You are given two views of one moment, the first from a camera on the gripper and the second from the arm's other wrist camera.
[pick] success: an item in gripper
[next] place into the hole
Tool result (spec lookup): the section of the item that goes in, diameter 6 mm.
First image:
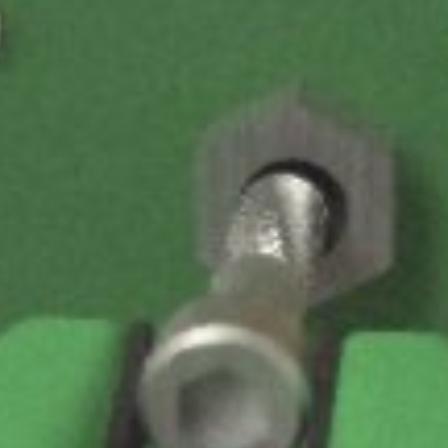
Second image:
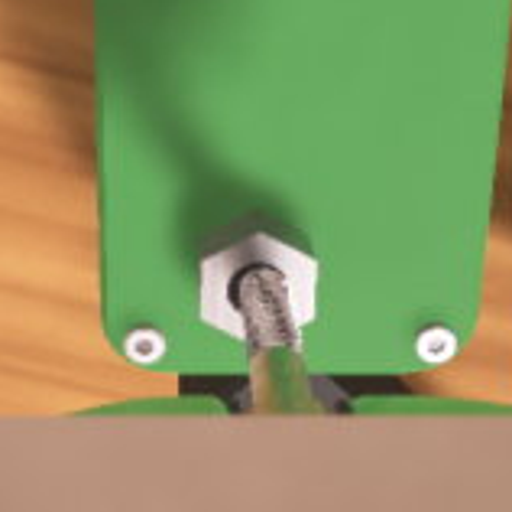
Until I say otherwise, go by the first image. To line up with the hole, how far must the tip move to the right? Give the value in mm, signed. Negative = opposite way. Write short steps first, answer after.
Tip at (283, 213), hole at (293, 211)
Gap along the axis ≈ 0.1 mm
Pushed straight in, it lands at (283, 213)
Its miss has a component of 9.3 px to the left
Scale that way ≈ 15.08 px/mm
Offset = 9.3 / 15.08 = 0.6 mm
Answer: 0.6

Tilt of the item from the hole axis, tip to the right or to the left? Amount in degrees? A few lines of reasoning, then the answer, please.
Tip at (283, 213)
30 mm back along its center line: (225, 403)
If it were straight, that would be at (225, 403)
The difference has a component of 0.0 px to the right
At about 18.92 px/mm, that's 0.0 / 18.92 = 0.0 mm
Its tail end leans asin(0.0 / 30) = 0° that way
Answer: 0°
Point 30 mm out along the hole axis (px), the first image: (238, 400)
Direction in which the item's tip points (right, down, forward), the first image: [0.00, -0.37, 0.93]
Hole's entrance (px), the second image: (258, 290)
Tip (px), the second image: (264, 290)
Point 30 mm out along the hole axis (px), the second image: (286, 468)
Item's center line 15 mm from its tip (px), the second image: (277, 368)
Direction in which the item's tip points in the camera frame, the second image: [0.00, -0.34, 0.94]
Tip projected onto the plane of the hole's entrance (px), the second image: (264, 289)
